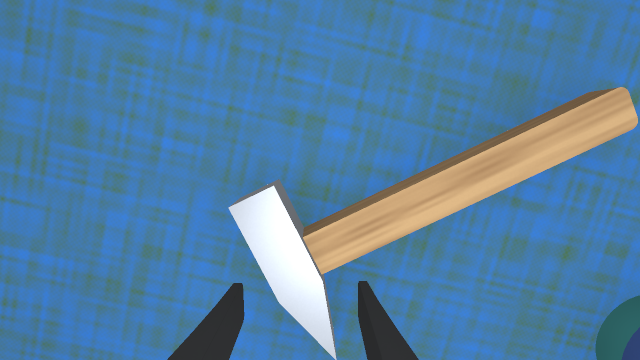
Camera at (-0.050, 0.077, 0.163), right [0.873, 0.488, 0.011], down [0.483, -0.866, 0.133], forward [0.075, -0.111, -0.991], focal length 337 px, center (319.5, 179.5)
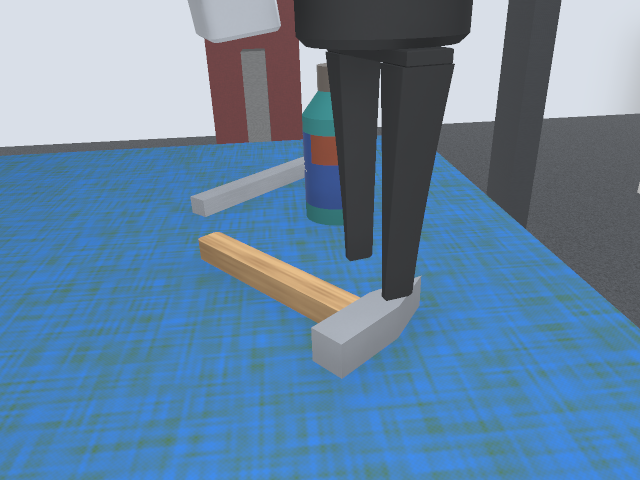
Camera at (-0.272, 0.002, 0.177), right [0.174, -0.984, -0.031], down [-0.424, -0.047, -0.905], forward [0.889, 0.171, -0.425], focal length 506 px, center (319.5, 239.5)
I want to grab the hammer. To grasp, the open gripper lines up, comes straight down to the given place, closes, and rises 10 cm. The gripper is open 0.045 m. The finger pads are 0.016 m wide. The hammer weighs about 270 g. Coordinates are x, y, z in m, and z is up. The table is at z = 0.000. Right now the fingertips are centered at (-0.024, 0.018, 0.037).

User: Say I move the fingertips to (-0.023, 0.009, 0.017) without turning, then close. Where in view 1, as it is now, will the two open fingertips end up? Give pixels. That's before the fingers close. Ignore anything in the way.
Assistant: (246, 295) and (344, 293)

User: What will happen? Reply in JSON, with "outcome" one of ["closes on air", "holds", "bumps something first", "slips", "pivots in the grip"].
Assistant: {"outcome": "holds"}
